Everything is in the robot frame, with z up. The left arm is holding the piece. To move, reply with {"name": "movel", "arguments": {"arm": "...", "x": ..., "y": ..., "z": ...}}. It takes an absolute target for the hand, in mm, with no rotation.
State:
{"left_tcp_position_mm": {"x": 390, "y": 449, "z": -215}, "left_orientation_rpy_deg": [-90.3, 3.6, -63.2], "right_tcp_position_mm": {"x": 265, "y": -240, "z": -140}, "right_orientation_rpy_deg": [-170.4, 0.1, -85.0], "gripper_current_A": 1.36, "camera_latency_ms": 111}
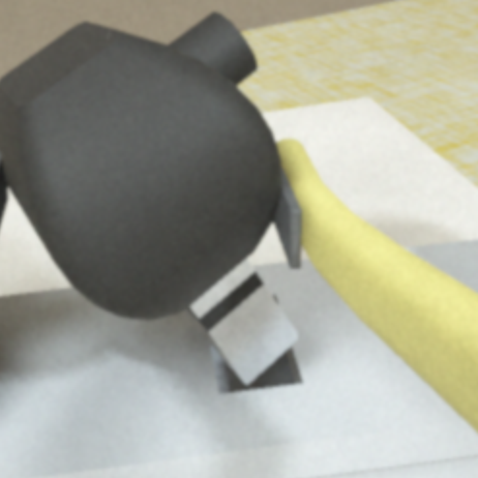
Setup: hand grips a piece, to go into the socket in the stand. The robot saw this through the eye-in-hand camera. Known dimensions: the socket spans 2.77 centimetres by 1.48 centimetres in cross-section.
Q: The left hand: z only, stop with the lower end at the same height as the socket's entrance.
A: {"name": "movel", "arguments": {"arm": "left", "x": 390, "y": 449, "z": -220}}

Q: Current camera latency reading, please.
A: 111 ms

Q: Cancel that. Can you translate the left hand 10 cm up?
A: {"name": "movel", "arguments": {"arm": "left", "x": 390, "y": 449, "z": -115}}
